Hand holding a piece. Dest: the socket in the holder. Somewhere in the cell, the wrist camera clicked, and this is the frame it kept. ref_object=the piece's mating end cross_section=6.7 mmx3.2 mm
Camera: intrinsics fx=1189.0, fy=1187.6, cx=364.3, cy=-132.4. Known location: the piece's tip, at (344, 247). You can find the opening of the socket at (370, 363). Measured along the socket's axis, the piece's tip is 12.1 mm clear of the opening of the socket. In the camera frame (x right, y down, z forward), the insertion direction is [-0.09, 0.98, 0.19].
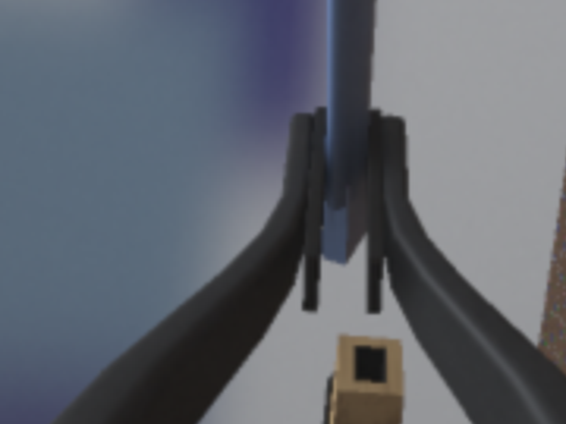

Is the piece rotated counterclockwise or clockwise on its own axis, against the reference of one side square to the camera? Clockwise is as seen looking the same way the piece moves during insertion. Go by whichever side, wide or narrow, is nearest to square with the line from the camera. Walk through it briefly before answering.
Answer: Across its leading end, its midline runs from (332, 244) to (355, 251)
Square to the camera, that would run from (331, 247) to (356, 247)
So it's rolled about 22° clockwise
Answer: clockwise
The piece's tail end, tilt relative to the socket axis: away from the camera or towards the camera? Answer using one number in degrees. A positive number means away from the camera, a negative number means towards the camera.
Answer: -10
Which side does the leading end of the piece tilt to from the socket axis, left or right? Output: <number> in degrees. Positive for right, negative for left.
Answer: +3
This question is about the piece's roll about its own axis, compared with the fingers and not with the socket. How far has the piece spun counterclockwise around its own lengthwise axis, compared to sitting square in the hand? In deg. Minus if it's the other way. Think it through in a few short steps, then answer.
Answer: Across its leading end, its midline runs from (332, 244) to (355, 251)
Square in the fingers, that would run from (331, 247) to (356, 247)
So it's rolled about 22° clockwise
Answer: -22
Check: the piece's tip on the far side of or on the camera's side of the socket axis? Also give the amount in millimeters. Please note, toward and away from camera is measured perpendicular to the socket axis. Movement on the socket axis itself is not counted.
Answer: far side, 6.1 mm
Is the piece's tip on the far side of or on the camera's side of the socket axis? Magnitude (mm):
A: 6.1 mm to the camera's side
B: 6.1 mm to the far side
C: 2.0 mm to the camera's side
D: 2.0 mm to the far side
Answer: B
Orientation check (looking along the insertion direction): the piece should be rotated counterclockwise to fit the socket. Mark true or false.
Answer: True
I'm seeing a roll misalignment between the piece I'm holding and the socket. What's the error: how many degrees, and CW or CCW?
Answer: 22° CW
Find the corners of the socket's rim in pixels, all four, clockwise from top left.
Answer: (355, 345), (384, 348), (385, 382), (355, 380)
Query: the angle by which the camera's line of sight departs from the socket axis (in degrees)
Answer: 57°
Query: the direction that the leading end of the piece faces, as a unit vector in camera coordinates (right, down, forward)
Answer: [-0.03, 0.93, 0.36]
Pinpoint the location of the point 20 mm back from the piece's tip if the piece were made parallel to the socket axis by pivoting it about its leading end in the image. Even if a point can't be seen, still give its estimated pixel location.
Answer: (358, 102)
